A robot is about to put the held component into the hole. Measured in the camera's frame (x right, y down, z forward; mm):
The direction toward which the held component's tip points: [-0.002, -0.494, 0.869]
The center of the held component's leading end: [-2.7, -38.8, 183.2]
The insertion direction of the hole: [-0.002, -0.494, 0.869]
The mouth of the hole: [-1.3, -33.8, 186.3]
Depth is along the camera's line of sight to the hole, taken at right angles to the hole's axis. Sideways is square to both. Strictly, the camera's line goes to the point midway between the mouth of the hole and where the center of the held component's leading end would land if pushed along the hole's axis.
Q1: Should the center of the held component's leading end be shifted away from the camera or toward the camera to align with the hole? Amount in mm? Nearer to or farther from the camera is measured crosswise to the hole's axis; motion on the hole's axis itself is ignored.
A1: away, 5.8 mm

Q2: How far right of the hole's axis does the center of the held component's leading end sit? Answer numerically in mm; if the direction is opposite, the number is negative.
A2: -1.5

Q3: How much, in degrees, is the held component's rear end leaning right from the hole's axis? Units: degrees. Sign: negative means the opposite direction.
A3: 0

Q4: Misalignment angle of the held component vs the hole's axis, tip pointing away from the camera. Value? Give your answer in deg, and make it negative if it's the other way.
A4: 0
